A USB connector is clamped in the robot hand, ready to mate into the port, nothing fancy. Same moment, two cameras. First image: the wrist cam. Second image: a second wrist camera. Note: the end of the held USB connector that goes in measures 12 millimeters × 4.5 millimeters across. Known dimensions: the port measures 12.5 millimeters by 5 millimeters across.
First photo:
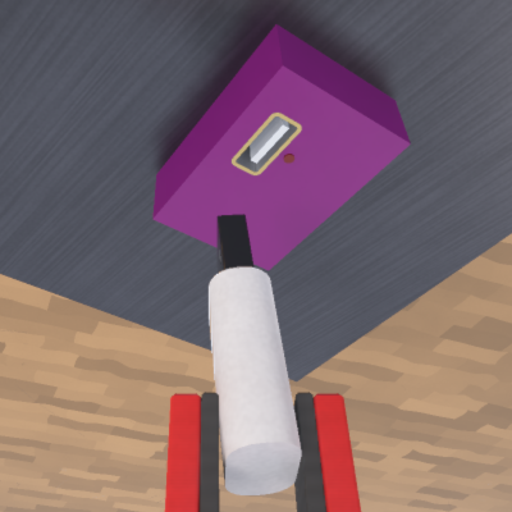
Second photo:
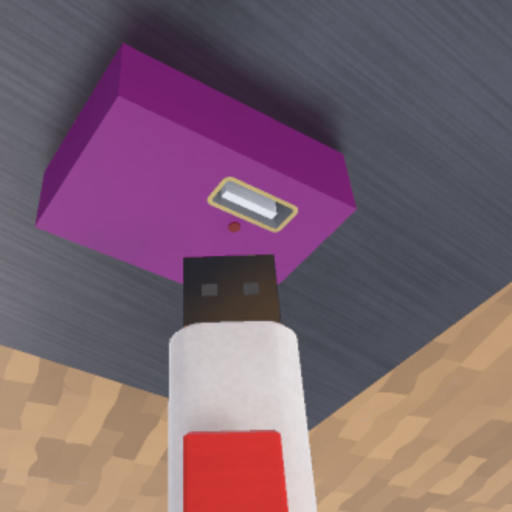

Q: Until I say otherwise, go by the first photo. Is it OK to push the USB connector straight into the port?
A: No. Swing the USB connector's rear end 4° left, pivoting on its tip. Turn it 34° clockwise, as seen from its rear end. Move the USB connector 7.1 mm right and 4.1 mm towards the camera. Then slide it straight in.

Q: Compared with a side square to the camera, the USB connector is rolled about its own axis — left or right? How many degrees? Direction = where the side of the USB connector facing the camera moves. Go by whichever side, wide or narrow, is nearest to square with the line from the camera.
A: 6° right
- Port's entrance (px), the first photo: (265, 145)
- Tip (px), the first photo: (230, 239)
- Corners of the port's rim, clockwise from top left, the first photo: (276, 115), (298, 127), (256, 173), (234, 161)
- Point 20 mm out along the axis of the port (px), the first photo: (273, 225)
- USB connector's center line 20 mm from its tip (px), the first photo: (244, 343)
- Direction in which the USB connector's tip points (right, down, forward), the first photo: [-0.08, -0.72, 0.69]
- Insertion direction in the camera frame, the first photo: [-0.01, -0.71, 0.70]
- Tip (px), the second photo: (228, 264)
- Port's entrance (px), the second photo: (253, 205)
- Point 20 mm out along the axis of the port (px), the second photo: (263, 304)
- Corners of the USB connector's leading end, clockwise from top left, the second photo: (182, 255), (274, 252), (272, 273), (184, 276)
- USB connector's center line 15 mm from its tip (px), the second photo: (233, 362)
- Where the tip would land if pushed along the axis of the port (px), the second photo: (222, 174)
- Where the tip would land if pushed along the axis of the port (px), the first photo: (228, 165)

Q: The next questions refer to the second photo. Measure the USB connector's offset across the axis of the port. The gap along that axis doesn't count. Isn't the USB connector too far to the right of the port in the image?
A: No

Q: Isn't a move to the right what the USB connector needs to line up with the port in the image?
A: Yes
